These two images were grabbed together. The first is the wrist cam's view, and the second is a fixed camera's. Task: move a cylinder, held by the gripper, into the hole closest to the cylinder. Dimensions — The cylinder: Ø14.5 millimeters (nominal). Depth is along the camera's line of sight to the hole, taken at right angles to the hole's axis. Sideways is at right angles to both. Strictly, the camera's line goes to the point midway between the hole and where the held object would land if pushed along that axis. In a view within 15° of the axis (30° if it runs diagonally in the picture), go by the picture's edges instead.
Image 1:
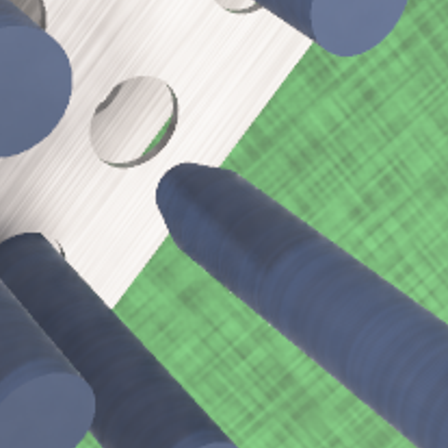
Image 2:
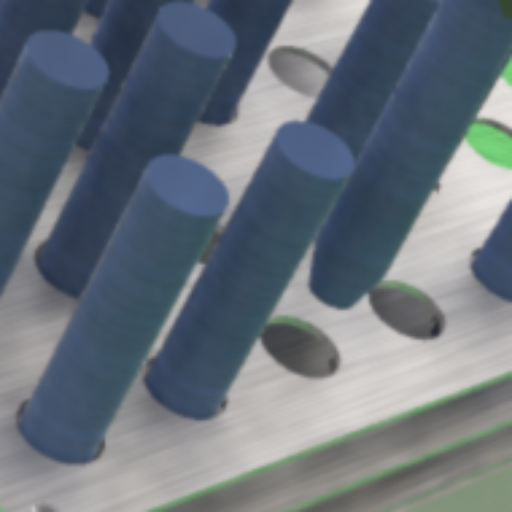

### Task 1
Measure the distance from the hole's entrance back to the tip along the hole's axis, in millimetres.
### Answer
16.7 mm
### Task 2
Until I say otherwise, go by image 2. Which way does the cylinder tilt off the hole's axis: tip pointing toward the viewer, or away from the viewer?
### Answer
toward
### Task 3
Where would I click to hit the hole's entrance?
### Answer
(300, 346)
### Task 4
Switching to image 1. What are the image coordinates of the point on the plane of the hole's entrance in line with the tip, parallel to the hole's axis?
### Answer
(129, 143)
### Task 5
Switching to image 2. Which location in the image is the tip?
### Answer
(331, 293)
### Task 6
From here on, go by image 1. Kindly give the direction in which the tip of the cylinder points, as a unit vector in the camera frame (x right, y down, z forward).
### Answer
[-0.57, -0.44, 0.69]
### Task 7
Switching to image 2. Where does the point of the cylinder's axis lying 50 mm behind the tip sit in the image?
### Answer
(449, 73)
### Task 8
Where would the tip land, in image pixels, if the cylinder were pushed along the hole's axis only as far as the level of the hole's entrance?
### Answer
(294, 357)
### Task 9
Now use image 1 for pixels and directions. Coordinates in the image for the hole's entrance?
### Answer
(135, 122)
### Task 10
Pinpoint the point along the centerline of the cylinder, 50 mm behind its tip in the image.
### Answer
(376, 340)
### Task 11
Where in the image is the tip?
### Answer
(181, 190)
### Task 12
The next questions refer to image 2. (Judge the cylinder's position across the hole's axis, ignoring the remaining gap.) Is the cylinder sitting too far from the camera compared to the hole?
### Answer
No
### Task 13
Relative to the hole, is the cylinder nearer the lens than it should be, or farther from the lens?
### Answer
Nearer
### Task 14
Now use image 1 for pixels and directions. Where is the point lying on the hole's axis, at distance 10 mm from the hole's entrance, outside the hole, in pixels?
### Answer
(165, 149)
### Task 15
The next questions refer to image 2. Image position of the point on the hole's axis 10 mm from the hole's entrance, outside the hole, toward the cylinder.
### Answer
(322, 308)
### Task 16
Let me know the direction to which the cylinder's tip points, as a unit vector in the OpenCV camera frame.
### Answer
[-0.40, 0.73, 0.55]
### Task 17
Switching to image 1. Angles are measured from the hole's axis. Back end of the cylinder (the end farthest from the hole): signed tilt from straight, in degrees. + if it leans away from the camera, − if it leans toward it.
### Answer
-3.4°
